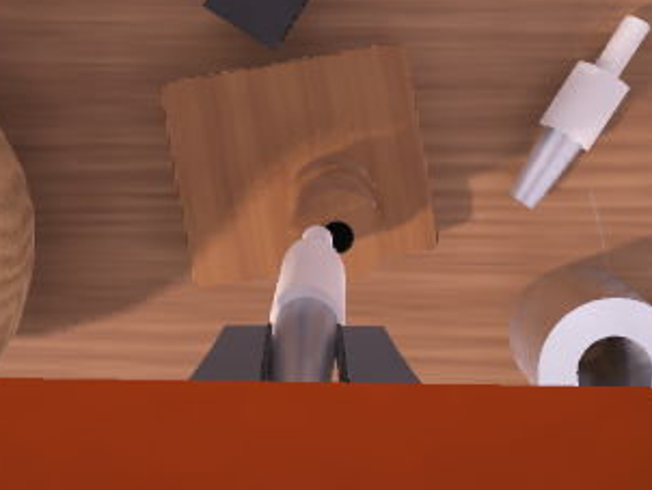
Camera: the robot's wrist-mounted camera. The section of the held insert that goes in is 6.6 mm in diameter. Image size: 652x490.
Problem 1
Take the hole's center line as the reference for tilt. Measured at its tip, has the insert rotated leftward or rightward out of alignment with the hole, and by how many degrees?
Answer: Rightward, 4°
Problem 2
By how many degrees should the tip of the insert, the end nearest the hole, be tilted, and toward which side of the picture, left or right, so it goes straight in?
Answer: 4° to the left
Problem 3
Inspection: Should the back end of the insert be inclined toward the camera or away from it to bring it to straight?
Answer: The back end should be inclined 4° toward the camera.
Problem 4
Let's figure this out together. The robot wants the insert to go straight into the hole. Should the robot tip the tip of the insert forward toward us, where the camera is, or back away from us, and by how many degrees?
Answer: Back away from us, 4 degrees.
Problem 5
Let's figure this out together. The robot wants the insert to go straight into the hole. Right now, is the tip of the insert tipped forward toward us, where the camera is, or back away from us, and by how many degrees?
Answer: Forward toward us, 4 degrees.
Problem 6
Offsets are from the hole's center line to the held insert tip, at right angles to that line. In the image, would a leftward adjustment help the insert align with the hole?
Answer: No
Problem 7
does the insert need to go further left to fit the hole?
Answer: no
